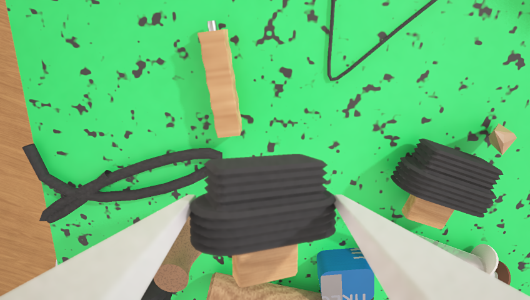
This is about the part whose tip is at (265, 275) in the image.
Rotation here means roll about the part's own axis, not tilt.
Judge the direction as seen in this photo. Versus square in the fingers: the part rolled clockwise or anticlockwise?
anticlockwise
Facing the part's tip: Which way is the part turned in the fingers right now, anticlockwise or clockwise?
clockwise
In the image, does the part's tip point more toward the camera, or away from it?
away
